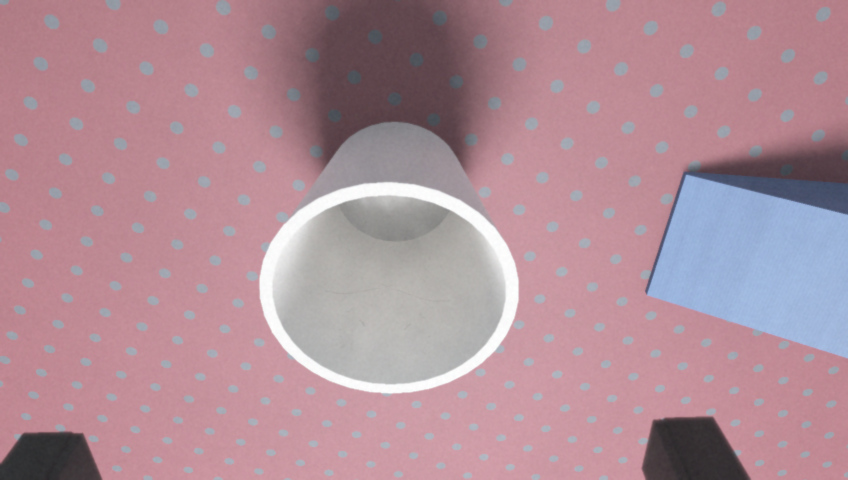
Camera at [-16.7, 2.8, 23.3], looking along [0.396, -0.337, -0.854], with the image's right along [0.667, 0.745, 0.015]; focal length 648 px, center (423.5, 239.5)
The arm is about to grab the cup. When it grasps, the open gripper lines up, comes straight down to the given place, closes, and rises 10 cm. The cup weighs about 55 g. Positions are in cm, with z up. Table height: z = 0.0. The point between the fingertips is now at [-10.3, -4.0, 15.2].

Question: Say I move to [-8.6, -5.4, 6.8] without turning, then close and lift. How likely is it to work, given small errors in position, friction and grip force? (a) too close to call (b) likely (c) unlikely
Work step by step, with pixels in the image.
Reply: Open fingertips: [230, 286] and [553, 279]
Their height above the table: 6.8 cm
Way in: clear.
The fingers overlap it by 0.7 cm from their tips.
Width at the pads: 7.6 cm
Once gripped, the pads press on it head-on.
Weight: about 55 g
Center of mass: [393, 230], 0.3 cm horizontally from the middle of where it's gripped
The pads can hold that.
Answer: b

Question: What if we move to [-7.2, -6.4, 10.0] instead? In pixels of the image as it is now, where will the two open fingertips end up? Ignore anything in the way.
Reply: [221, 399] and [577, 391]

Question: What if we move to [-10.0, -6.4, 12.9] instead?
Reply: [89, 429] and [531, 419]

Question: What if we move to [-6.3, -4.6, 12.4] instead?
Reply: [272, 457] and [679, 448]

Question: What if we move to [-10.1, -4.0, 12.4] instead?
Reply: [158, 359] and [613, 348]
